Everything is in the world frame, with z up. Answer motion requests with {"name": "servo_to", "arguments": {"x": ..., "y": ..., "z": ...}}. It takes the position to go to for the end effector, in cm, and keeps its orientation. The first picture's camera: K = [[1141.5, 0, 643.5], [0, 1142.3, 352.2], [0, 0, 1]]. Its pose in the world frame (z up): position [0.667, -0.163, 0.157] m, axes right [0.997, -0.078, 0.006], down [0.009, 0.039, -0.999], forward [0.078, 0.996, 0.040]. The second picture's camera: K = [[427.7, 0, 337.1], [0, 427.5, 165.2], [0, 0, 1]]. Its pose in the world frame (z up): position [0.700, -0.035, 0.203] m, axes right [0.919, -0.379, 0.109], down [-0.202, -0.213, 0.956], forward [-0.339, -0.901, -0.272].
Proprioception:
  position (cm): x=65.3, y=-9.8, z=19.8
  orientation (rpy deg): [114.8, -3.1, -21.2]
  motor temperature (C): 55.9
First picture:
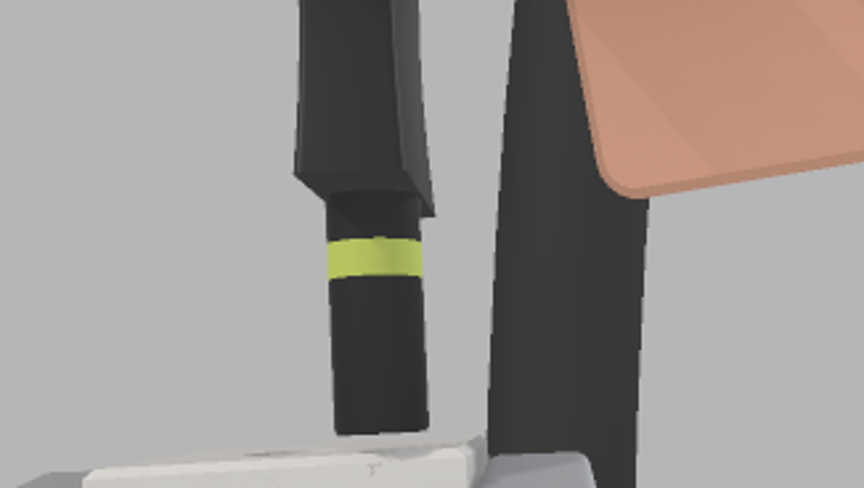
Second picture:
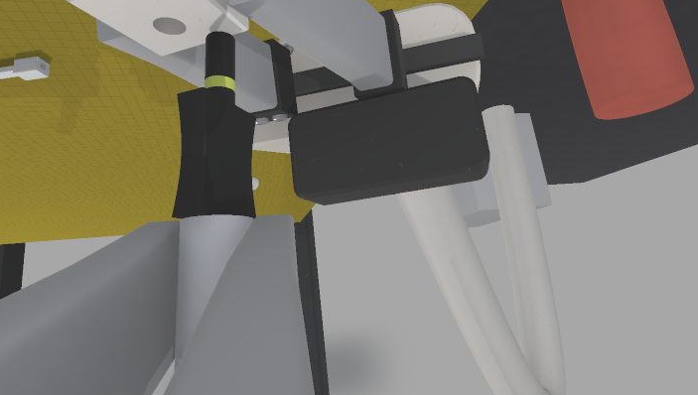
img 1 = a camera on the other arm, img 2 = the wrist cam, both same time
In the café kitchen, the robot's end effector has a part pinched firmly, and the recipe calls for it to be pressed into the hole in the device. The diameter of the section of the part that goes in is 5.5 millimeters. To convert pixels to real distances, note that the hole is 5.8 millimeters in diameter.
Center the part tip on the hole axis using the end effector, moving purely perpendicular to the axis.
{"name": "servo_to", "arguments": {"x": 64.6, "y": -9.2, "z": 19.8}}
